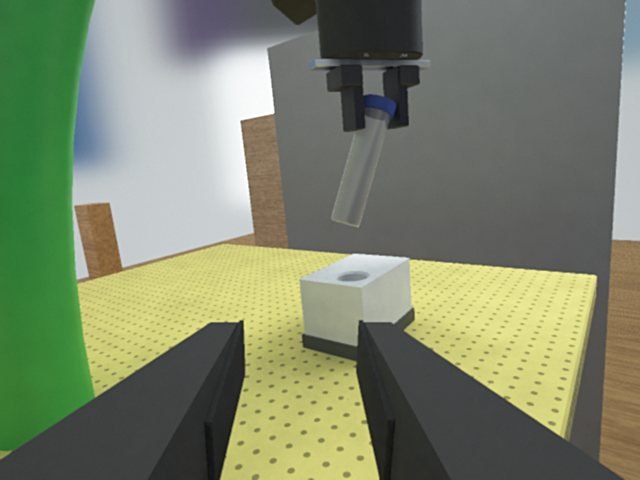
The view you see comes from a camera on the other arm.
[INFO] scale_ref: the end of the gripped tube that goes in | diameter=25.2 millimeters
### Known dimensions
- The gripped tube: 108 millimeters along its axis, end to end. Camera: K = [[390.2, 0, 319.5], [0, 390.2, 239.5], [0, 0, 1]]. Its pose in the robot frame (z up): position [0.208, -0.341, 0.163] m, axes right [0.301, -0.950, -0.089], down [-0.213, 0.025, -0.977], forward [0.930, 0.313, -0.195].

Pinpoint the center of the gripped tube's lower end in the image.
[344, 223]
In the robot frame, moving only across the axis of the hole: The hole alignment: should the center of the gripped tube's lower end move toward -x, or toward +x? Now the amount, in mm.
Unclear from this view: somewhere between 14.0 mm -x and 3.0 mm -x. A closer look or another angle would help.
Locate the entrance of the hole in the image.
[351, 276]
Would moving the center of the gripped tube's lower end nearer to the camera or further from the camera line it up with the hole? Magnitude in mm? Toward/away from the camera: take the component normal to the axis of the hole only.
Unclear from this view: probably between 11.0 mm nearer and 1.0 mm further. A closer look or another angle would help.
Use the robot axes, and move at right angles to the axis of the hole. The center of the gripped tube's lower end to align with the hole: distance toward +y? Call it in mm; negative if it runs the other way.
-4.0
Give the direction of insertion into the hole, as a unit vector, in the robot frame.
[0.00, 0.00, -1.00]
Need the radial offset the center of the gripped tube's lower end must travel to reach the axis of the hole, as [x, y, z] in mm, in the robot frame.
[-5.2, -4.0, 0.0]
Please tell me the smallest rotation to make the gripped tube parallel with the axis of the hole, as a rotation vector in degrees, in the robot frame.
[-17, -16, 0]
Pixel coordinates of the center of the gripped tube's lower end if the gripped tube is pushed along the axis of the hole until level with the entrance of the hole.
[348, 274]
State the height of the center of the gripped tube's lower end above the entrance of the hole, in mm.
45.6 mm
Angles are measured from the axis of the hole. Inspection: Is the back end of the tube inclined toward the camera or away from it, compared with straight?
The back end is inclined 11° away from the camera.
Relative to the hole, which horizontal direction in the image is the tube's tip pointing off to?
Left
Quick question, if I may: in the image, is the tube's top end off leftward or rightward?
It is off 20° rightward.
